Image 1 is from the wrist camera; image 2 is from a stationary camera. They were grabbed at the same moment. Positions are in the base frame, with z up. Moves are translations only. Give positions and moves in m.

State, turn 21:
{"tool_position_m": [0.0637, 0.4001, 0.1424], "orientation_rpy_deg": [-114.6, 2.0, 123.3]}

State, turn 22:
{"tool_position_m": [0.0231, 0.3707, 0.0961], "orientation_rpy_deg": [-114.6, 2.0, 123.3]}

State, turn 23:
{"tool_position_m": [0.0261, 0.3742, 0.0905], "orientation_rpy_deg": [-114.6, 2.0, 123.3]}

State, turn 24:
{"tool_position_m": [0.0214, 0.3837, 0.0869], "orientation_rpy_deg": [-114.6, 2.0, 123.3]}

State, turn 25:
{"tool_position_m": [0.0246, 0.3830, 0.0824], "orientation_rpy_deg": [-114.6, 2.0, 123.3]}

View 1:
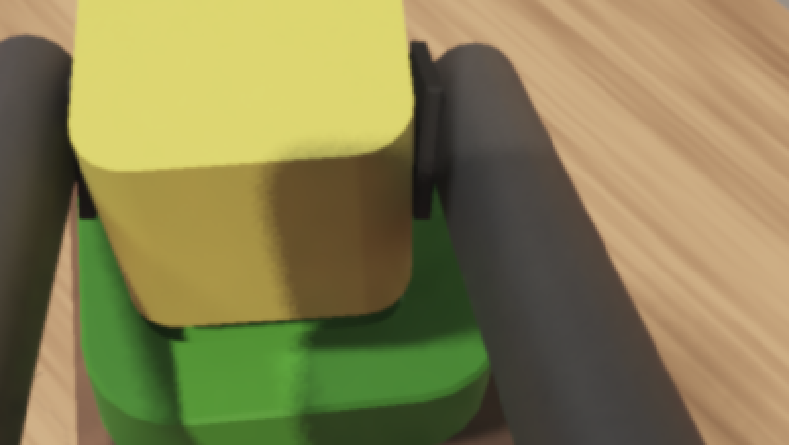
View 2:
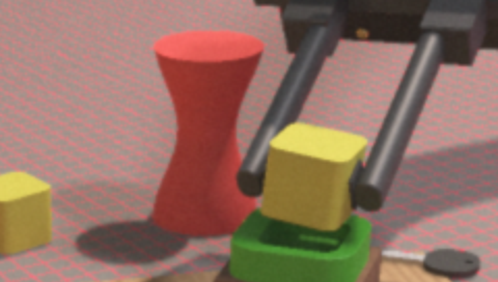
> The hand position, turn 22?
[0.0231, 0.3707, 0.0961]

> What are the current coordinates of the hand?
[0.0246, 0.3830, 0.0824]

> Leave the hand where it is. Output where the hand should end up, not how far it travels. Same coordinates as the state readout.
[0.0246, 0.3830, 0.0824]
